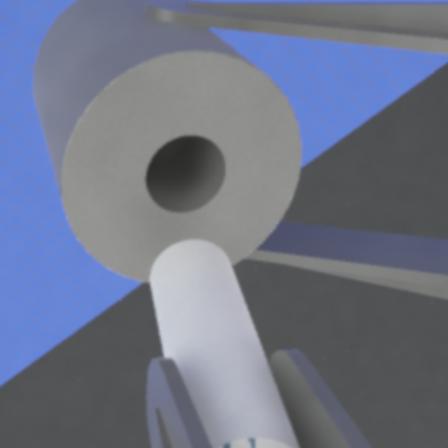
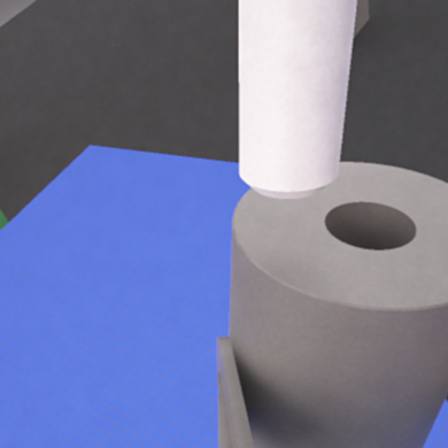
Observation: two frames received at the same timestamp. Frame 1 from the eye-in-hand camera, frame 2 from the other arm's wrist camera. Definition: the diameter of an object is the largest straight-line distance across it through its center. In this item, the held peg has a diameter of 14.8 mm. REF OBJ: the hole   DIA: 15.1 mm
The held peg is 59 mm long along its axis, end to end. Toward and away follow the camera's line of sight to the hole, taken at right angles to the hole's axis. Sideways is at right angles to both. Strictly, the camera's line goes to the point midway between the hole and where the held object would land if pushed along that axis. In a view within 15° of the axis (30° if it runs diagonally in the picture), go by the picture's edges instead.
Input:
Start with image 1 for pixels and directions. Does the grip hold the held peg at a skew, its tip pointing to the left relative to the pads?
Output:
no
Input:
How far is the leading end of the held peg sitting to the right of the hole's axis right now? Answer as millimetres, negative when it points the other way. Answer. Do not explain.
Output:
-8.2
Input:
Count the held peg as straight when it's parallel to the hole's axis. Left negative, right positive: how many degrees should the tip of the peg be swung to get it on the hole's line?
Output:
-5.6°
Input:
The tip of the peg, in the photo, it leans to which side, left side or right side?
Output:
right
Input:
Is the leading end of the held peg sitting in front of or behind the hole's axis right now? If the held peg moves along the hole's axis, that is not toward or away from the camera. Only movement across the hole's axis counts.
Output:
behind
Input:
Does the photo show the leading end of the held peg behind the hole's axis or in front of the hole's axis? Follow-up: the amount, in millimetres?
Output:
13.0 mm behind
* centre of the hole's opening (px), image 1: (185, 175)
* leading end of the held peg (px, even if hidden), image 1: (189, 270)
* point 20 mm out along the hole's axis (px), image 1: (213, 217)
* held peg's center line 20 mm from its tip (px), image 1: (204, 327)
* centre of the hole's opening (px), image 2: (369, 224)
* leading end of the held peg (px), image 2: (287, 184)
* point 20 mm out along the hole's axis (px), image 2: (397, 104)
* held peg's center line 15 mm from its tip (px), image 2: (293, 79)
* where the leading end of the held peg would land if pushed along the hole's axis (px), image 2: (282, 234)
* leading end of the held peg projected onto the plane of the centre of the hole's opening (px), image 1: (178, 249)
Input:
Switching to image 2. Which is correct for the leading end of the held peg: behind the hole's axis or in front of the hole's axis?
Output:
in front
